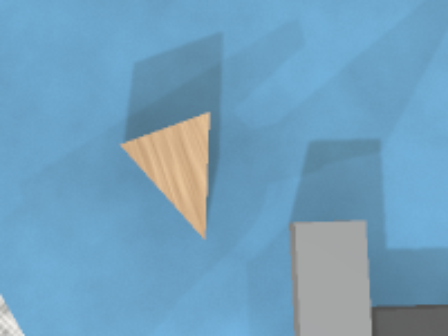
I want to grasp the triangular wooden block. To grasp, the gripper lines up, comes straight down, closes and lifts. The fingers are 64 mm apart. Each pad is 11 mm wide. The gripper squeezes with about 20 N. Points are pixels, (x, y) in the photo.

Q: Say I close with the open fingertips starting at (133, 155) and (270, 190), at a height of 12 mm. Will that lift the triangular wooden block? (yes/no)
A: no
